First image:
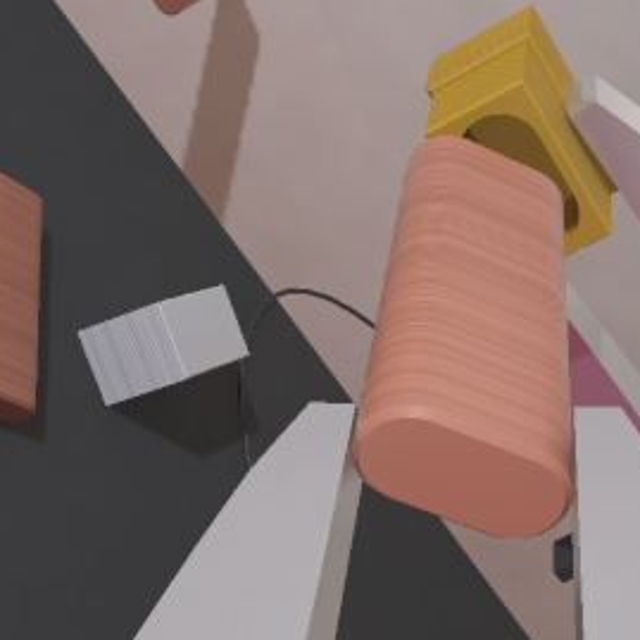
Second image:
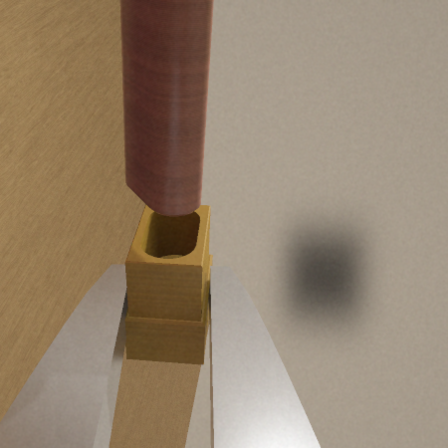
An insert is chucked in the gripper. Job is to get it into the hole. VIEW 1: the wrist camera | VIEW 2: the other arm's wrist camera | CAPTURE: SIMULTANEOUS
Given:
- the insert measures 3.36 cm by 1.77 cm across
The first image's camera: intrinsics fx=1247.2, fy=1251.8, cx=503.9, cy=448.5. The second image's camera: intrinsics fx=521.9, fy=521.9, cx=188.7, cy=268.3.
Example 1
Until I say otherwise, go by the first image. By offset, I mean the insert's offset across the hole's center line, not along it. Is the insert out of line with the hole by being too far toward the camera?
Yes
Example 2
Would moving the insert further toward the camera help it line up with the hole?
No
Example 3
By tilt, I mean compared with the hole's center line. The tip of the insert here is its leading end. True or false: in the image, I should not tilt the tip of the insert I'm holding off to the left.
True
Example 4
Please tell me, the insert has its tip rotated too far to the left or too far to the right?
Too far to the left.
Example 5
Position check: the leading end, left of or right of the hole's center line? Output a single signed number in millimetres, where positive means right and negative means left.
-7.1
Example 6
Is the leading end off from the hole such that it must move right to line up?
Yes
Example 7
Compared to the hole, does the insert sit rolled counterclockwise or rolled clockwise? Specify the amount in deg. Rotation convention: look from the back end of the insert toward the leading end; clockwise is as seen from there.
Counterclockwise, 35°
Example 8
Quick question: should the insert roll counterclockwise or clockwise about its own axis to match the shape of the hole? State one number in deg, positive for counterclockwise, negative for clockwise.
-35
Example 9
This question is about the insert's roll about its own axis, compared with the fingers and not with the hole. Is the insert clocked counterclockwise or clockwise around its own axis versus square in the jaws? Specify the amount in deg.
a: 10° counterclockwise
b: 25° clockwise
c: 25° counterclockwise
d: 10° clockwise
b
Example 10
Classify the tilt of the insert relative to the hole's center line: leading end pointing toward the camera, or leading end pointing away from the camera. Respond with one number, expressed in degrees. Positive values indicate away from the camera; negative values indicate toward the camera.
1
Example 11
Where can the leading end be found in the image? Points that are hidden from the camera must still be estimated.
(485, 189)
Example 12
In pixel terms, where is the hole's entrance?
(520, 185)
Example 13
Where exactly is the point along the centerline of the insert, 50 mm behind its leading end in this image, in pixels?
(475, 318)
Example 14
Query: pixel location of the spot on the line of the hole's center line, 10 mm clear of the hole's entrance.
(517, 207)
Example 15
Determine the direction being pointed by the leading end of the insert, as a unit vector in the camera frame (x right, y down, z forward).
[0.02, -0.61, 0.79]
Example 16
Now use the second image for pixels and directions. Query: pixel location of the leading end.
(162, 194)
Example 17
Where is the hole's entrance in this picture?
(171, 230)
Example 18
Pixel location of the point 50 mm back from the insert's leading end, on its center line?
(164, 32)
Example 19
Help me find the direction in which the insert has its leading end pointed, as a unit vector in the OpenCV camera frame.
[-0.04, 0.82, 0.57]
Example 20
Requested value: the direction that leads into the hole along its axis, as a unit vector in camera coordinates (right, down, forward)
[-0.01, 0.82, 0.57]
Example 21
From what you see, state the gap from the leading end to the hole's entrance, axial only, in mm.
9.8 mm
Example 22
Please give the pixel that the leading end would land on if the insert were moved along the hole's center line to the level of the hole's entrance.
(162, 220)
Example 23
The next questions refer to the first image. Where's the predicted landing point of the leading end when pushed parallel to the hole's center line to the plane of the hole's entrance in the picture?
(488, 168)
